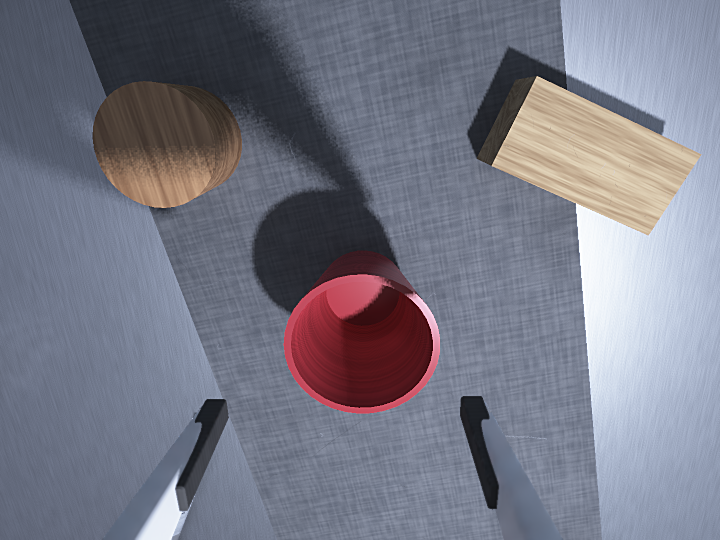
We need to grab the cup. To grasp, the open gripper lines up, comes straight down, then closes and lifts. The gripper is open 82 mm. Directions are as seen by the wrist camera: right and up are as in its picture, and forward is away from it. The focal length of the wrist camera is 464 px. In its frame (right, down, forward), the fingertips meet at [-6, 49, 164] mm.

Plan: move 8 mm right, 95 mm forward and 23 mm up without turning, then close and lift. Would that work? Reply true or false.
true
